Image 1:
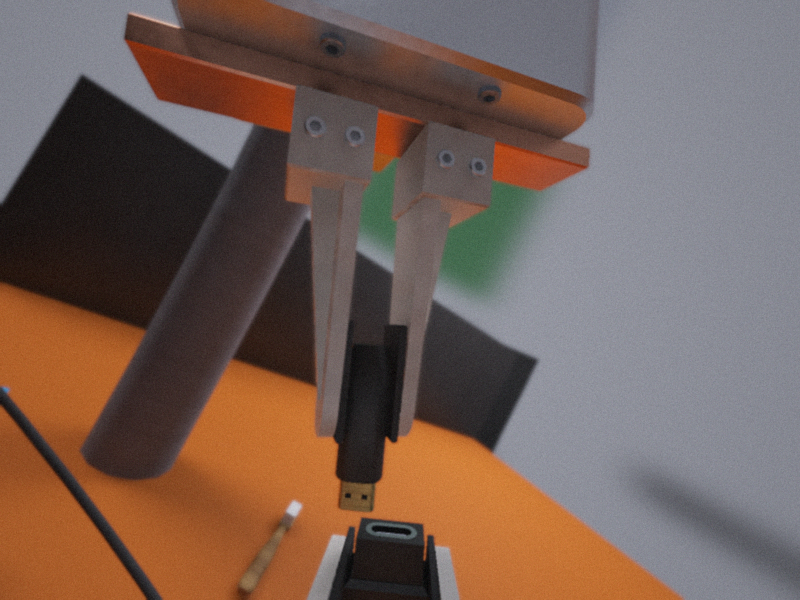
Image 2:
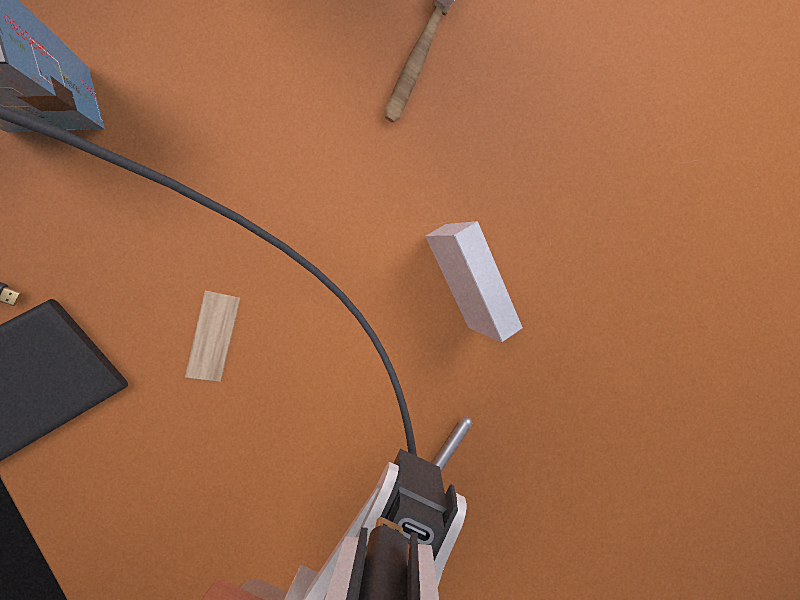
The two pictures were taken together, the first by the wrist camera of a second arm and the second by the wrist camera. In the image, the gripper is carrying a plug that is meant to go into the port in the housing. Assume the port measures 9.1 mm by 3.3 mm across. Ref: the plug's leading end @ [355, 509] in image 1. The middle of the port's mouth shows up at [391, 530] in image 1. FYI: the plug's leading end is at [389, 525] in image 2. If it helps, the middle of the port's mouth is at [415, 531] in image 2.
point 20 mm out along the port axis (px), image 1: [399, 438]
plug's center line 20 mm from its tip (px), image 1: [364, 418]
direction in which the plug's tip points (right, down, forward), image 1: [-0.09, 0.99, -0.08]
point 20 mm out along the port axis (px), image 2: [417, 581]
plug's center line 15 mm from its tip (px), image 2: [386, 561]
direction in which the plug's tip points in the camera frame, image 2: [0.03, 0.01, 1.00]
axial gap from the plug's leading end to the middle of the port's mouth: 3.6 mm
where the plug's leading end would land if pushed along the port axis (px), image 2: [390, 518]
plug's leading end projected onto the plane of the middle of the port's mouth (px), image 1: [353, 525]
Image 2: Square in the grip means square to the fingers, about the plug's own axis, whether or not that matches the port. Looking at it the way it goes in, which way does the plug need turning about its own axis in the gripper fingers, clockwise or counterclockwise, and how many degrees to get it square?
20° counterclockwise
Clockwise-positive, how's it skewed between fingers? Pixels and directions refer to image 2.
+20°
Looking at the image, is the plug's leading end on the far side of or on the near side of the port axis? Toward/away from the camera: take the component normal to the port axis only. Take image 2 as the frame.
near side
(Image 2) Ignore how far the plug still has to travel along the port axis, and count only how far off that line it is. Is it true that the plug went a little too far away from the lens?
No
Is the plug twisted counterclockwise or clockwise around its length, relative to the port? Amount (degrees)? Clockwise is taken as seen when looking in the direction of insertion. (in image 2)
0°
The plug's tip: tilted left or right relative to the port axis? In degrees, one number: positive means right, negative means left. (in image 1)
0
